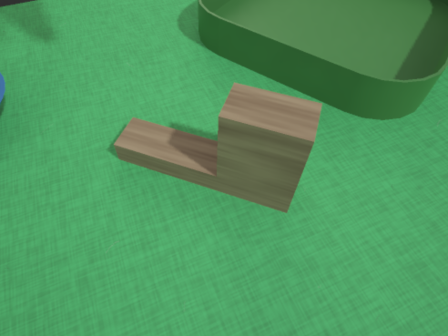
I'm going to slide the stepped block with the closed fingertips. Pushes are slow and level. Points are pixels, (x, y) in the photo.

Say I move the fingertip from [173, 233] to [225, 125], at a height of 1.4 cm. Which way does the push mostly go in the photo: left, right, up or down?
up

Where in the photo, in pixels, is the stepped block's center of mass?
[235, 152]

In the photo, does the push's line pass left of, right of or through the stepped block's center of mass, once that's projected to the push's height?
Left of it

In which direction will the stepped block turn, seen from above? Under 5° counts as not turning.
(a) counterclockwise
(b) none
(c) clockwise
c
